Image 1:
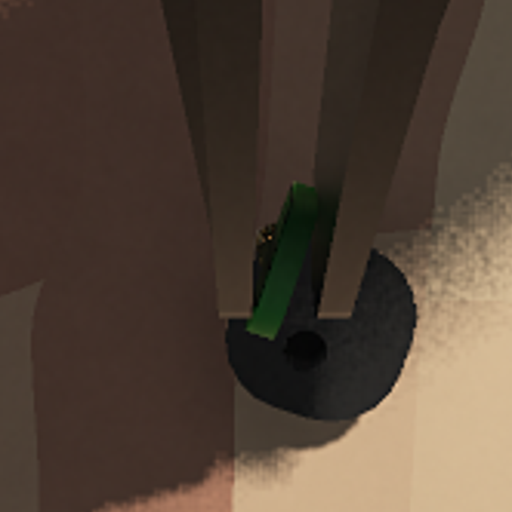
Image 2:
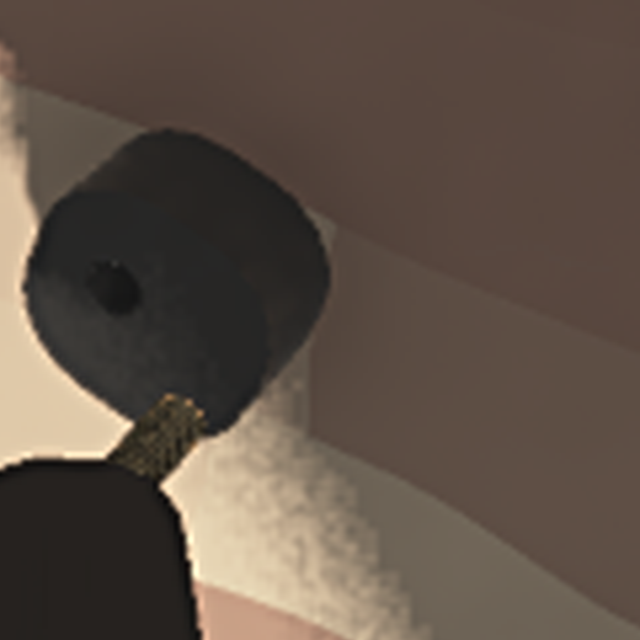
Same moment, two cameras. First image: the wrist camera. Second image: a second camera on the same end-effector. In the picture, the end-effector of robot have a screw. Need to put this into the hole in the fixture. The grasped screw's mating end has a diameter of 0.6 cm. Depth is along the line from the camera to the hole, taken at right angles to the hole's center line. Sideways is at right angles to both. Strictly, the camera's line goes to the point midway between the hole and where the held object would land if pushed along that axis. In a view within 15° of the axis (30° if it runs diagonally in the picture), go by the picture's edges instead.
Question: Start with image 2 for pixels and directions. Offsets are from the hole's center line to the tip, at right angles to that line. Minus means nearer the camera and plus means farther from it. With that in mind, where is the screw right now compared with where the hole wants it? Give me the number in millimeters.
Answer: -15.1 mm
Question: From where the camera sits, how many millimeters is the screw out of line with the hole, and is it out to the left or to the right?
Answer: 14.2 mm, to the right
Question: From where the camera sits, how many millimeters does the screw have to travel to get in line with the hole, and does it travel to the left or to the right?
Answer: 14.2 mm, to the left
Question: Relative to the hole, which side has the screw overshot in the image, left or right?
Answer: Right
